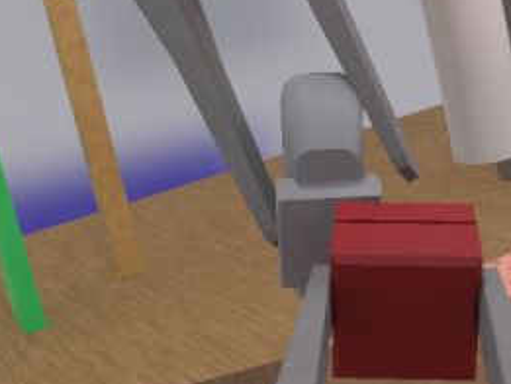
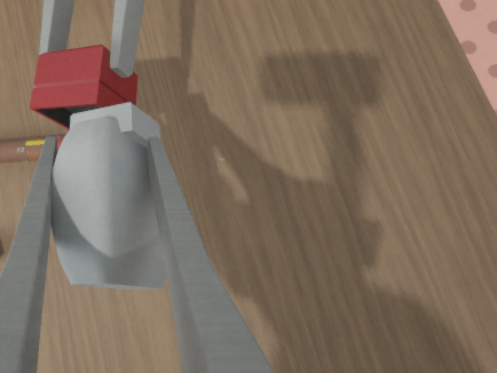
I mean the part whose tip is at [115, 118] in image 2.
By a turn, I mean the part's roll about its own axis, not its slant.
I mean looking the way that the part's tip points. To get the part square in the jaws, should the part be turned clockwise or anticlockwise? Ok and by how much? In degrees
clockwise, 30°
